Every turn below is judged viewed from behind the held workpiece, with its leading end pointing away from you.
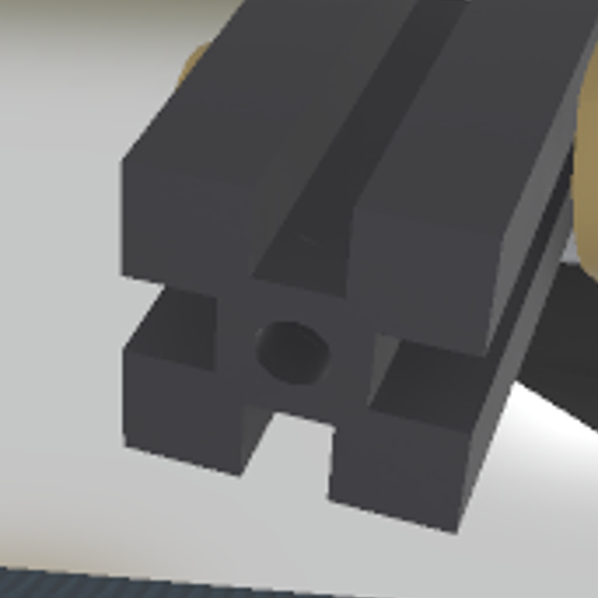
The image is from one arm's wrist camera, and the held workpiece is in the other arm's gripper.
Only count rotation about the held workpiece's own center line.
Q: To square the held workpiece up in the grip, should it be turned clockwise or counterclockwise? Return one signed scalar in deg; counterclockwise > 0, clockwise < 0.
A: -11
